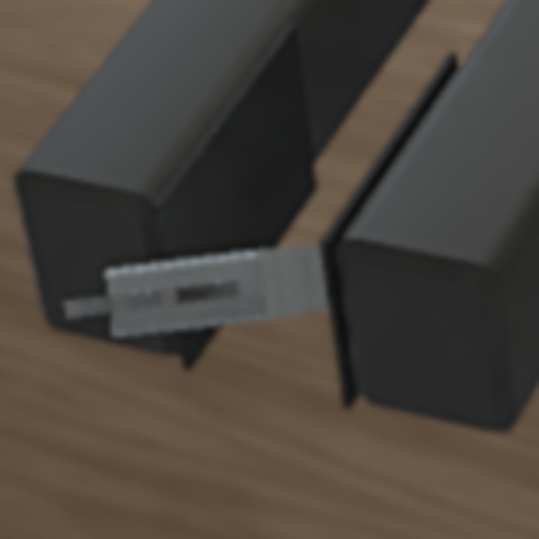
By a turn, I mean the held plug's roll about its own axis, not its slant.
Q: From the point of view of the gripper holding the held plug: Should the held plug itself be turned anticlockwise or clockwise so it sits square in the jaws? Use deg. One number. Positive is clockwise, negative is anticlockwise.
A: -18
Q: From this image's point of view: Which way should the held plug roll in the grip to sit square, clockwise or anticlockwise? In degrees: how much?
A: 18° clockwise
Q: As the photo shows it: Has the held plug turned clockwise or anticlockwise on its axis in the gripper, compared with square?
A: Anticlockwise
